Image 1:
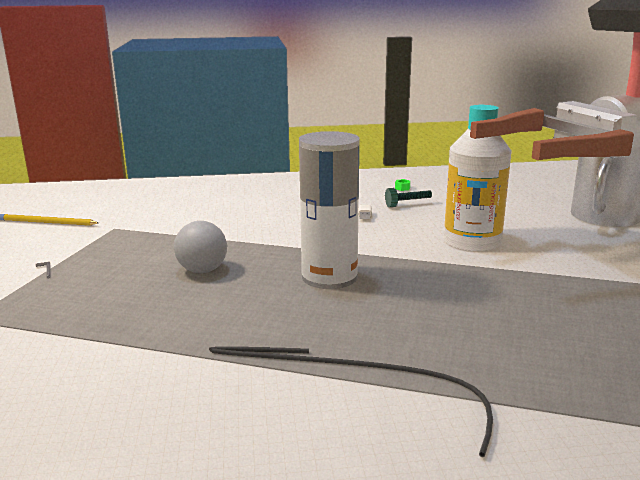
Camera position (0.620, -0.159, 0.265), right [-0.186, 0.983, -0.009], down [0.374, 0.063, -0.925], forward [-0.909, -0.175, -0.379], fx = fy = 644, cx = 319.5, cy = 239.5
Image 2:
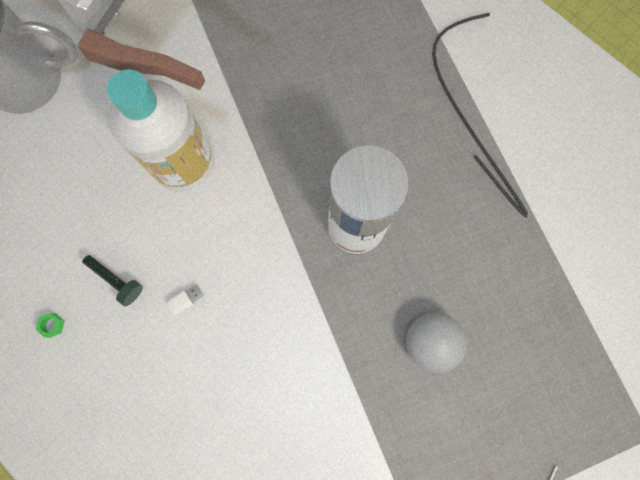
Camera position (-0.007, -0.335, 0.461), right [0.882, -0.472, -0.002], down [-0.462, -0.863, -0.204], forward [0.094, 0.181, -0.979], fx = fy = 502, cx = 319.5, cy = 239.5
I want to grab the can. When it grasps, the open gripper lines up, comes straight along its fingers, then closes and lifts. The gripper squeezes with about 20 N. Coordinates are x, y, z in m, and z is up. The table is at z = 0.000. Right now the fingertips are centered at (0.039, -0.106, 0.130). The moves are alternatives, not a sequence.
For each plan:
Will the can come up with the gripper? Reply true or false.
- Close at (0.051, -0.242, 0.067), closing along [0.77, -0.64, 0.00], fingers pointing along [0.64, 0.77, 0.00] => false
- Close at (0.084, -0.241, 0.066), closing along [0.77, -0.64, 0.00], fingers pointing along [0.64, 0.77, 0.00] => true
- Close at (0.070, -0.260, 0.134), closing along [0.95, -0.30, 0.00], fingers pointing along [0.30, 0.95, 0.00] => true
